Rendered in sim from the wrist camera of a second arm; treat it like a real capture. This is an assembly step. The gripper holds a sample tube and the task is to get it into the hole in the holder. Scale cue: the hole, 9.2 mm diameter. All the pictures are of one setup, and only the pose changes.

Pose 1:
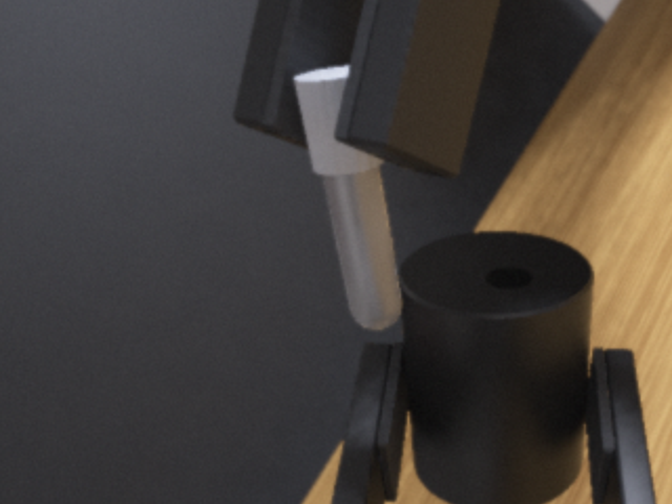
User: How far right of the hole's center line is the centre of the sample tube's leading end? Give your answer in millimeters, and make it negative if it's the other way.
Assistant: -22.7
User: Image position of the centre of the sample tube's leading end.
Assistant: (380, 326)
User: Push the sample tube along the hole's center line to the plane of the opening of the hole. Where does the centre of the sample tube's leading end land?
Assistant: (382, 348)

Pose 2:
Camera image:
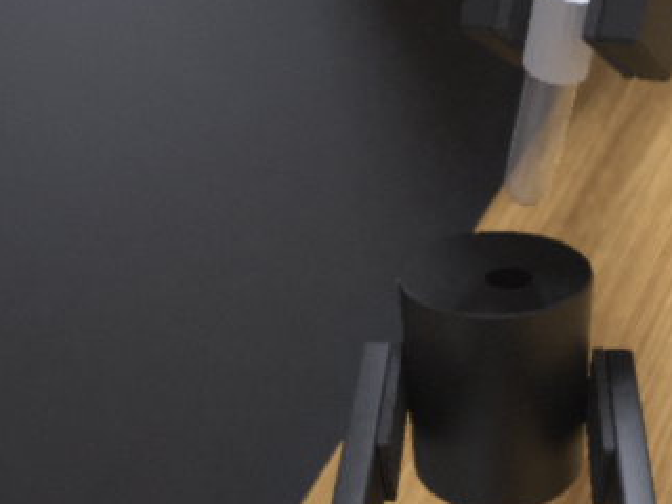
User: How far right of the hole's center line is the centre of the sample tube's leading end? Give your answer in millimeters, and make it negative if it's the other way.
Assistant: 2.7
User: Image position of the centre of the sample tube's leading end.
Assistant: (524, 200)
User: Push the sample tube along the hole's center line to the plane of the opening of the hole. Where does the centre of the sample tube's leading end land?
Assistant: (523, 280)

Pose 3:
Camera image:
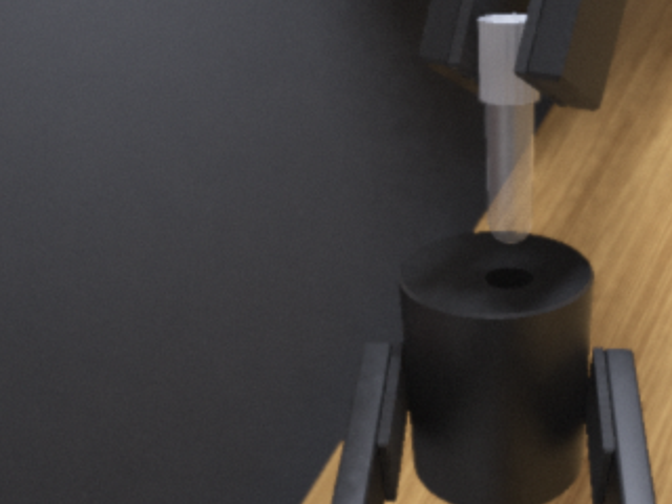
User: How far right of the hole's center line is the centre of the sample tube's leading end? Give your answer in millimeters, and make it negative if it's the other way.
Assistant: 0.3
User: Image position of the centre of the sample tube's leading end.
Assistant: (510, 241)
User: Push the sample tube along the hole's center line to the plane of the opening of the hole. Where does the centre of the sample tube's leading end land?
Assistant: (510, 277)
